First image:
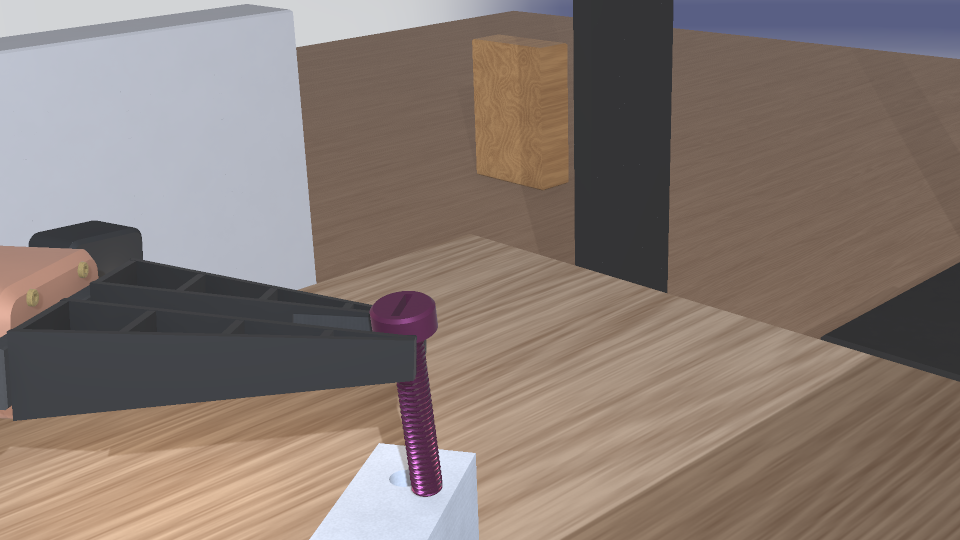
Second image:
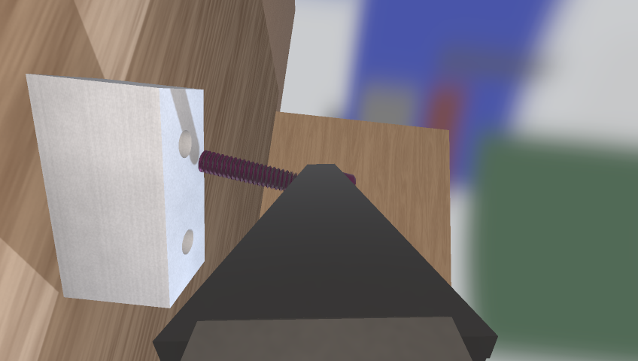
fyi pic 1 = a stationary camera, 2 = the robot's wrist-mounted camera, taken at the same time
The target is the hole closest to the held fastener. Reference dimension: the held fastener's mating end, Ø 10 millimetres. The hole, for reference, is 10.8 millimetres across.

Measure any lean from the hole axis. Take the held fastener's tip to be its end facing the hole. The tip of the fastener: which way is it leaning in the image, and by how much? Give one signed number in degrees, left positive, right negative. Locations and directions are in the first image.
-4°

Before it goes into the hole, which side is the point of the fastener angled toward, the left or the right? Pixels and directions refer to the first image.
It's angled toward the right.

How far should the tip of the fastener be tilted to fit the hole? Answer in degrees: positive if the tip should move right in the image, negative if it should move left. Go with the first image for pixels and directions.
-4°

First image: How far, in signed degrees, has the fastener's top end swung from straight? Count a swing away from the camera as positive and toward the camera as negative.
-7°

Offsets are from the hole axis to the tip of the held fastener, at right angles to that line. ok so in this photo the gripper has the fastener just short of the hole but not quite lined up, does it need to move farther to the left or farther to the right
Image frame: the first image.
farther to the left

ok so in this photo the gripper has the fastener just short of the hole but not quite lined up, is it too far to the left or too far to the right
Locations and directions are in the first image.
too far to the right

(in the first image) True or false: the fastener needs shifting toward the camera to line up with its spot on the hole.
False
